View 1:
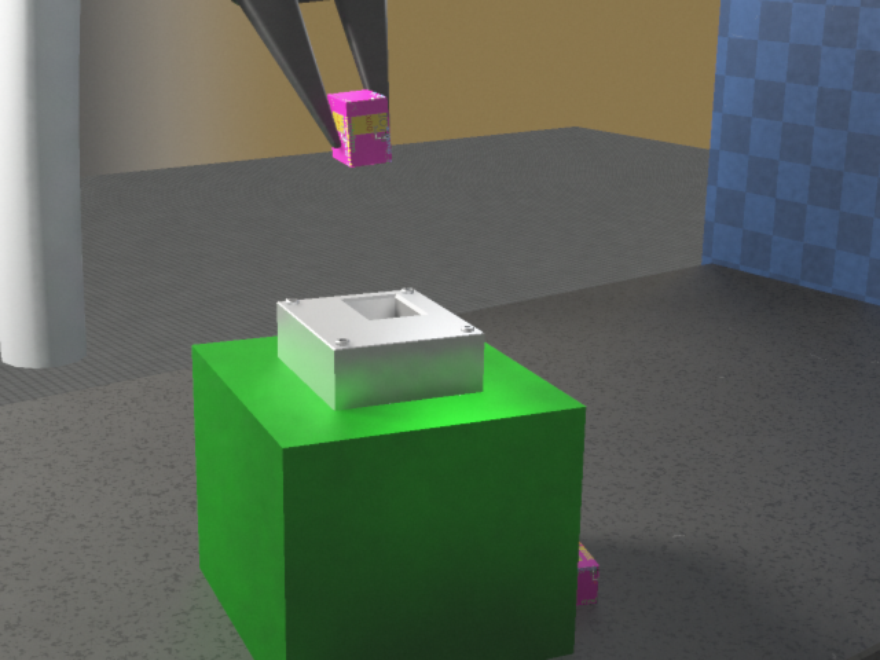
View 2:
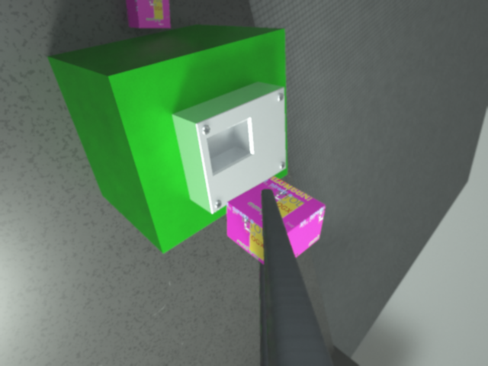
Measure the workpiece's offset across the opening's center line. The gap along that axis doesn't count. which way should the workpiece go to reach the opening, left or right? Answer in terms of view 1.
right
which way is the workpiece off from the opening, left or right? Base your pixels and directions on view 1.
left
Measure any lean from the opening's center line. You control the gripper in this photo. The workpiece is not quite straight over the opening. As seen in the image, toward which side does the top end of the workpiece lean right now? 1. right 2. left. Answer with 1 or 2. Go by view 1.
2
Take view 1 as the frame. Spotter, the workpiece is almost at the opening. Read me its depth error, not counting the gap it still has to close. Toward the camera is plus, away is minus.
-39.3 mm
